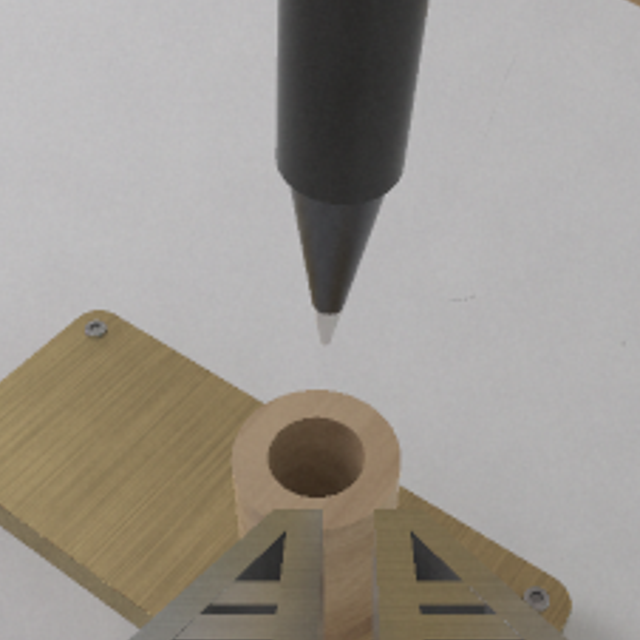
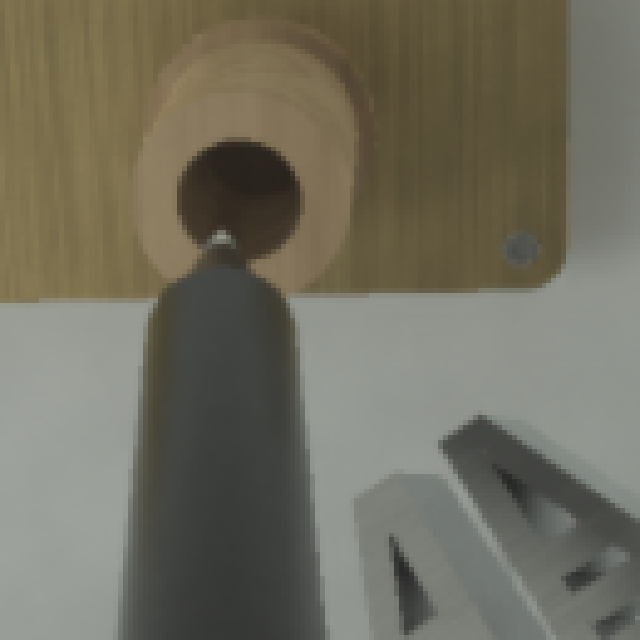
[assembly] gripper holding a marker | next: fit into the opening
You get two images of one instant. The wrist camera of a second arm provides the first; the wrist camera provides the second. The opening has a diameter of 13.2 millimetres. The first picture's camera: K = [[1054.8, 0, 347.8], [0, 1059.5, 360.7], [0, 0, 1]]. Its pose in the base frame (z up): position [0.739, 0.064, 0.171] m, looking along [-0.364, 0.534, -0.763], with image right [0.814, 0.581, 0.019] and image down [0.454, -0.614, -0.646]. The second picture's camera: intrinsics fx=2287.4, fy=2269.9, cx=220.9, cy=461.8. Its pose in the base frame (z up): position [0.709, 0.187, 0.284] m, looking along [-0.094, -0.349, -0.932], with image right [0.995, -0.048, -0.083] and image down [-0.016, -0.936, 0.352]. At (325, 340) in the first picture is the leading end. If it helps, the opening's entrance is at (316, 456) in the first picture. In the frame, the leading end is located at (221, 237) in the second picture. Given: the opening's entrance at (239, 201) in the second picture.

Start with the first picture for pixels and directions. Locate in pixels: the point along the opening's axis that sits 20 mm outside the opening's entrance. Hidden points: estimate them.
(315, 360)
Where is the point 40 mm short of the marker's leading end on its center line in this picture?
(347, 71)
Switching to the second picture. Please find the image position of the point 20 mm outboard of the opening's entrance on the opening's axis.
(223, 252)
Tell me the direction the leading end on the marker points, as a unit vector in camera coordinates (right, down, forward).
[0.00, -0.38, 0.93]
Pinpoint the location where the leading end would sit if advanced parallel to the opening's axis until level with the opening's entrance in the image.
(238, 183)
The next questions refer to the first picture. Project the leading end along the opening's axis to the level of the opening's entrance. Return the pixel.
(324, 447)
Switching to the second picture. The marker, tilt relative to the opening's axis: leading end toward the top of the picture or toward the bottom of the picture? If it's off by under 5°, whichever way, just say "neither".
neither
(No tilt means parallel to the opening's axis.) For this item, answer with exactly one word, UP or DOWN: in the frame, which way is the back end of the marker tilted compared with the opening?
DOWN
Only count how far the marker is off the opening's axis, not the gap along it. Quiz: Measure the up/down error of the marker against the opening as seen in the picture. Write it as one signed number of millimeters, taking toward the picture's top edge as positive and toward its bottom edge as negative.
+1.9 mm
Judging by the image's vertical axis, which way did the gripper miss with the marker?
Up
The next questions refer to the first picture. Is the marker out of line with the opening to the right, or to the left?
right
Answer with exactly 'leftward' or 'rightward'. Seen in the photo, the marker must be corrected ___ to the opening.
leftward
